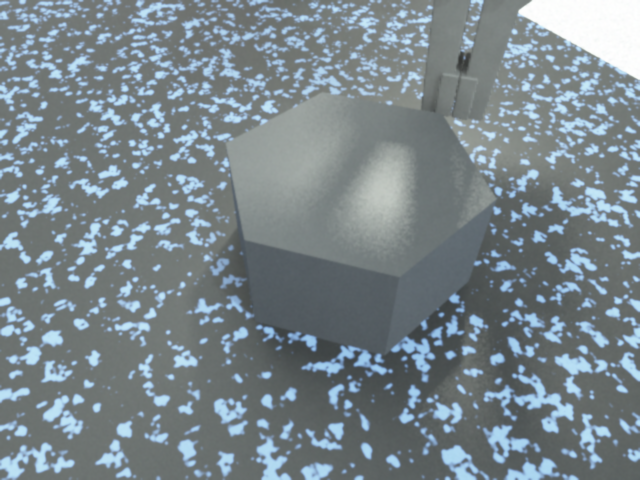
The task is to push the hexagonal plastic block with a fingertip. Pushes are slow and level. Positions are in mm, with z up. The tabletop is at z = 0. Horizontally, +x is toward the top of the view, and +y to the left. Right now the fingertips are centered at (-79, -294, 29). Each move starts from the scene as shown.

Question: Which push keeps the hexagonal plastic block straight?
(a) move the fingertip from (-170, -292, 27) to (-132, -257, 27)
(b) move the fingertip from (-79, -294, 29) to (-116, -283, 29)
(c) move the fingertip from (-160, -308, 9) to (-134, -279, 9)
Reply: (a)
